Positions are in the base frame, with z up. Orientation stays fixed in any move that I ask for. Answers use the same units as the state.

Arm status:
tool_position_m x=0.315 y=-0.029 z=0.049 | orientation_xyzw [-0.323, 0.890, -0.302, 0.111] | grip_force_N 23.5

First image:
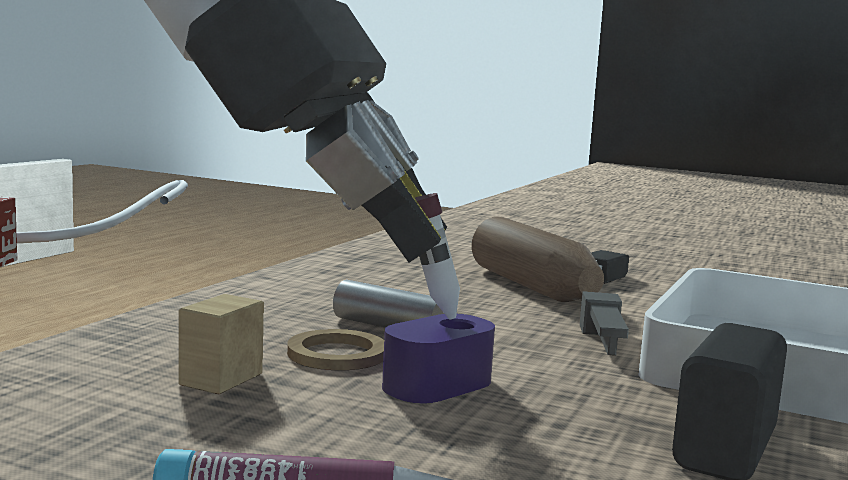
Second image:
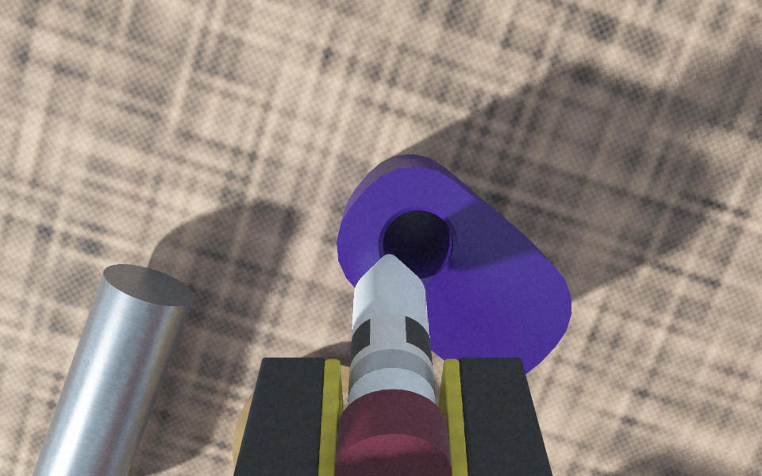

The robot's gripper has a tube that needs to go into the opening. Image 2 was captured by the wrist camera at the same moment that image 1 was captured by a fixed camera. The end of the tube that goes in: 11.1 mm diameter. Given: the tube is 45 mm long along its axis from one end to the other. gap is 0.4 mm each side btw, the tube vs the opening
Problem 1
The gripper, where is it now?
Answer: x=0.315 y=-0.029 z=0.049
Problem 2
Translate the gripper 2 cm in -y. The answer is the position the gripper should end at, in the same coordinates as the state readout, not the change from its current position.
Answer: x=0.315 y=-0.049 z=0.049
